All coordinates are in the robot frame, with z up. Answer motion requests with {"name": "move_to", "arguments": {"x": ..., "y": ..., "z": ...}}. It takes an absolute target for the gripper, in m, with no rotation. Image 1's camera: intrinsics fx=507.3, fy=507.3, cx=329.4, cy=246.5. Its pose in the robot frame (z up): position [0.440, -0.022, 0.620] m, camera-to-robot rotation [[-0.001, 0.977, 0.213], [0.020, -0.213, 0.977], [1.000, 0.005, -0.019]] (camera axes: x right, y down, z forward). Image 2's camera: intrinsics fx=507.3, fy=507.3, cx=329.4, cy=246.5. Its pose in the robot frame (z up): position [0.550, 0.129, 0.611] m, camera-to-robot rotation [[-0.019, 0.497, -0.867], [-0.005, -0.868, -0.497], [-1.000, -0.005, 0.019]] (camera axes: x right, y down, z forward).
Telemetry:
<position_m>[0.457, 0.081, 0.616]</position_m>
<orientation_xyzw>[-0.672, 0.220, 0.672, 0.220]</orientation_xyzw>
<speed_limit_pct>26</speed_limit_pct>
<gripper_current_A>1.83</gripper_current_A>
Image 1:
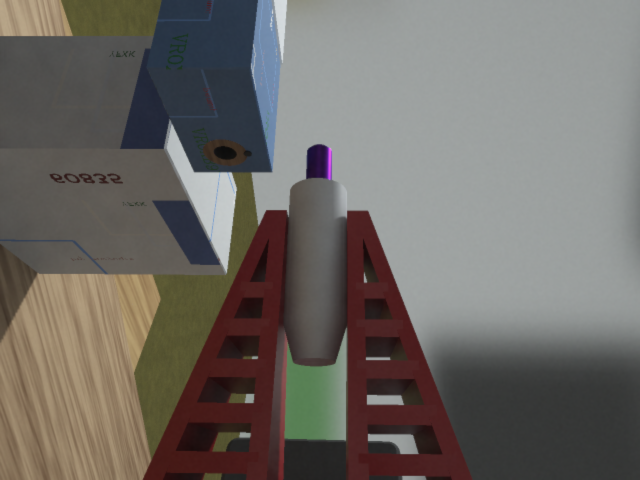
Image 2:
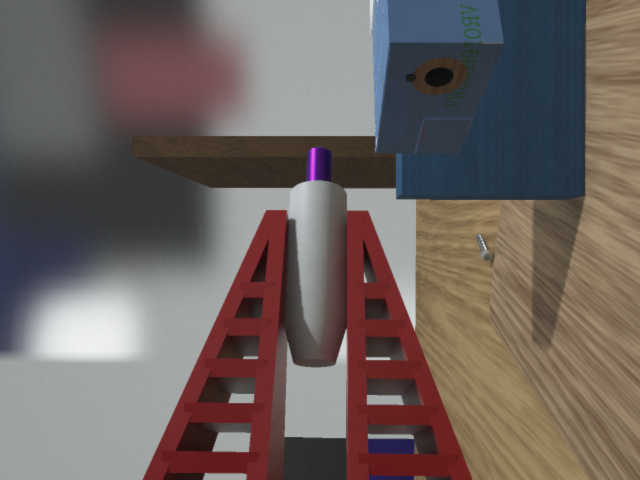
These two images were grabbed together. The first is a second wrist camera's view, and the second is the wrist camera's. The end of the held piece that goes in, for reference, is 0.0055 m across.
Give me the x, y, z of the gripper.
[0.457, 0.081, 0.616]
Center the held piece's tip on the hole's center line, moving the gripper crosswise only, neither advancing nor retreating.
{"name": "move_to", "arguments": {"x": 0.465, "y": 0.092, "z": 0.592}}
